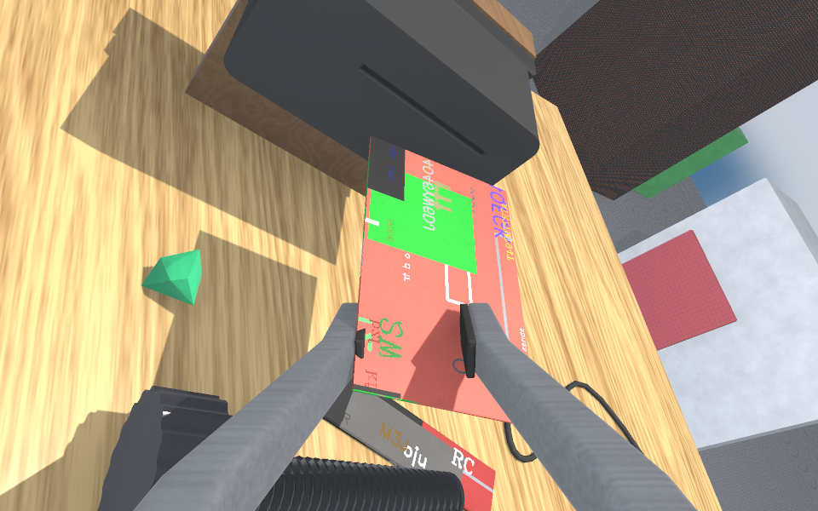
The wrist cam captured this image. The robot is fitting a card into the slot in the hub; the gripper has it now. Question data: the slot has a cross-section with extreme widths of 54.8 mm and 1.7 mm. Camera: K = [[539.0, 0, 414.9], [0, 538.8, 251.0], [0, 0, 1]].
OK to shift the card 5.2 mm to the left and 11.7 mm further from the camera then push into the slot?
No. That move goes the wrong way. Turn the card 10.8° clockwise, as seen from its tail end. Move the card 5.2 mm to the left and 11.7 mm nearer to the camera. Then guide it straight in.
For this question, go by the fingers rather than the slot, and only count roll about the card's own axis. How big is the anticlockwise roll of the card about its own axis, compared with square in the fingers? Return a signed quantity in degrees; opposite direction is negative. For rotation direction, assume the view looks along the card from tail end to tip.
-29.3
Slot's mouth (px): (427, 114)
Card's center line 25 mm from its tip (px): (444, 221)
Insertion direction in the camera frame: [0.03, -0.79, 0.62]
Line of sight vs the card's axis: 44.6°
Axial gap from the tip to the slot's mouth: 12.6 mm
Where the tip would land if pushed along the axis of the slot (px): (442, 141)
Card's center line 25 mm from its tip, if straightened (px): (441, 220)
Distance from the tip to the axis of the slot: 12.8 mm
